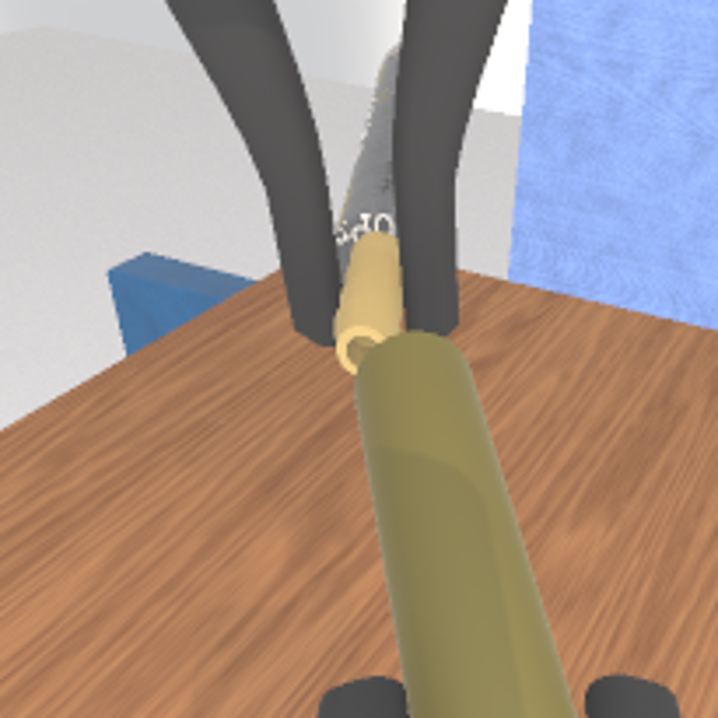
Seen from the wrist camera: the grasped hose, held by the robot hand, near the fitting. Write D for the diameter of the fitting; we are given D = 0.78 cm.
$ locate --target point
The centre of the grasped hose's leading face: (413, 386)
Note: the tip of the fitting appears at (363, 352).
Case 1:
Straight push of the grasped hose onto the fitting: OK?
Not yet. Swing the grasped hose's rear end 12° left, pivoting on its leading end. Shift the grasped hose 6 mm left and 4 mm away from the camera. Then slide it straight on.
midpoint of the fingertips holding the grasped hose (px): (497, 698)
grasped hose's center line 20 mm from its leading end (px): (444, 515)
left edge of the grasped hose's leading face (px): (353, 381)
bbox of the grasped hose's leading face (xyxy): [353, 329, 471, 437]
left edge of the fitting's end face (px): (336, 346)
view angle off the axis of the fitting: 28°
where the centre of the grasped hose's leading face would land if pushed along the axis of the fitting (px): (419, 330)
